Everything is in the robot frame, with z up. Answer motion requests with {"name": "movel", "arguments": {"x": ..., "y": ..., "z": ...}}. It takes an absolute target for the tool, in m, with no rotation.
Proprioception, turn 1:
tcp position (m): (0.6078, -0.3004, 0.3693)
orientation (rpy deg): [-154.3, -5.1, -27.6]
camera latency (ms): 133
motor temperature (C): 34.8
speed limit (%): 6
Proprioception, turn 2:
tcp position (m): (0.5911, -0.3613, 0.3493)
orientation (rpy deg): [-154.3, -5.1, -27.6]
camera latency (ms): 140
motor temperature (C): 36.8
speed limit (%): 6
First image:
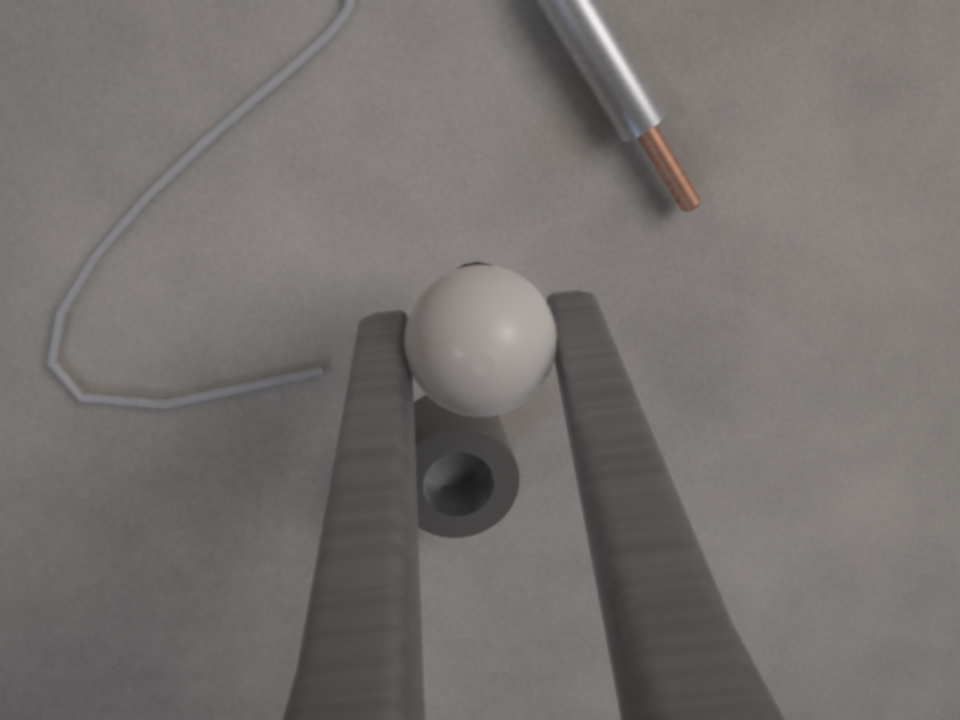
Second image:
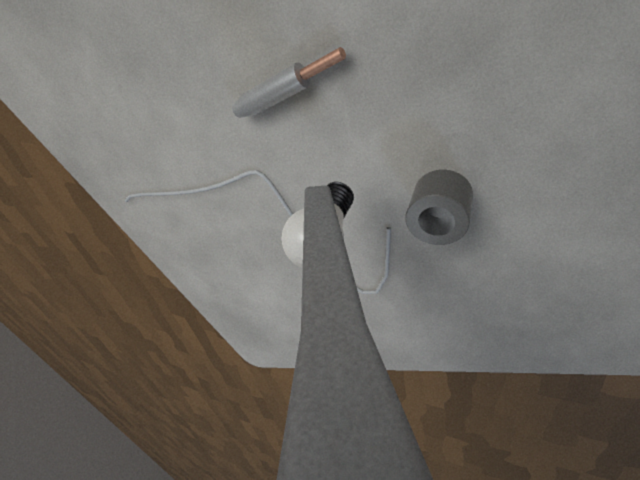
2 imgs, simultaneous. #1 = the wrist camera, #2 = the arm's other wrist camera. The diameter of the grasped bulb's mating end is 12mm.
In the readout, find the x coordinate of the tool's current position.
0.5911 m
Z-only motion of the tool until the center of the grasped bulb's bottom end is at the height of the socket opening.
{"name": "movel", "arguments": {"x": 0.5911, "y": -0.3613, "z": 0.3451}}
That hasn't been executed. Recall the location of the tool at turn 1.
(0.6078, -0.3004, 0.3693)
